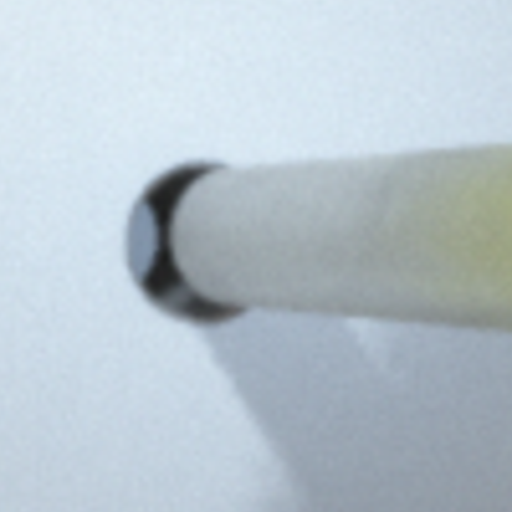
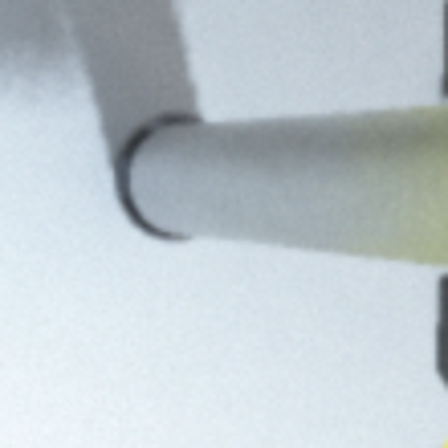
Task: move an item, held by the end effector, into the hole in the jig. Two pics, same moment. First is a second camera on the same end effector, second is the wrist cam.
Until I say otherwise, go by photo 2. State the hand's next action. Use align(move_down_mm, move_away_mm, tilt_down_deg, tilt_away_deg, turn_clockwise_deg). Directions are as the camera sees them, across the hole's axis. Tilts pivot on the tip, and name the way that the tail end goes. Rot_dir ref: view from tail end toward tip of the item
align(-0.2, 1.1, 0, 1, 0)
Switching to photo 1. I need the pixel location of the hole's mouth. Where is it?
(203, 242)
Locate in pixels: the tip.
(231, 236)
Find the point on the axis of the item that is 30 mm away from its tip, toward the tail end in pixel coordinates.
(414, 236)
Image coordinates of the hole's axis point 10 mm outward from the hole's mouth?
(250, 245)
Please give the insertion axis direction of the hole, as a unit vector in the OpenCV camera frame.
[-0.31, -0.03, 0.95]
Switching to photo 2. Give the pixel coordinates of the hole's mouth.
(175, 177)
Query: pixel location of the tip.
(177, 179)
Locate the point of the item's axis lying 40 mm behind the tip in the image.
(373, 184)
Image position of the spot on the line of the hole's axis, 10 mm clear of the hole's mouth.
(215, 177)
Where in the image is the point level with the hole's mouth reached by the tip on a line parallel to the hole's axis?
(164, 179)
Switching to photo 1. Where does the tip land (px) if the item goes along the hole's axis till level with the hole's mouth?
(215, 235)
